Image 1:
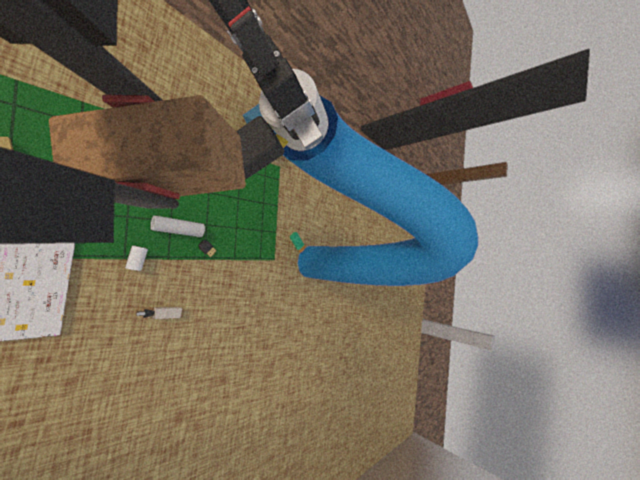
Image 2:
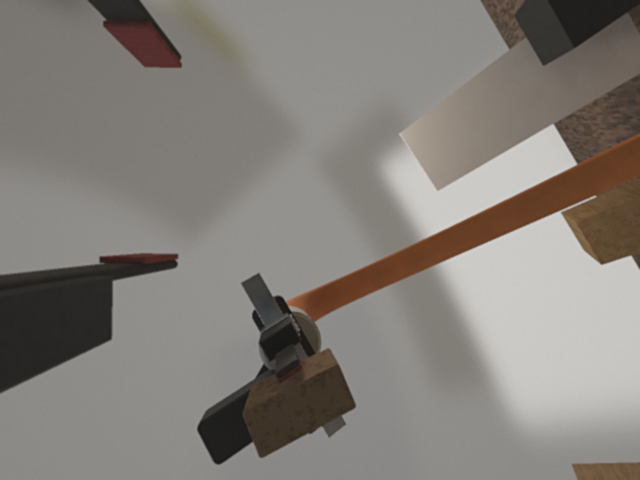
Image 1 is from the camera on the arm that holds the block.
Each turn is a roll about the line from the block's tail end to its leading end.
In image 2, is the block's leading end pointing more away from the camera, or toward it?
toward
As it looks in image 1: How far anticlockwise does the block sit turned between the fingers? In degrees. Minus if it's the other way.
7.6
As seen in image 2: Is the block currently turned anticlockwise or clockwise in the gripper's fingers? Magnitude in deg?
clockwise, 7.6°
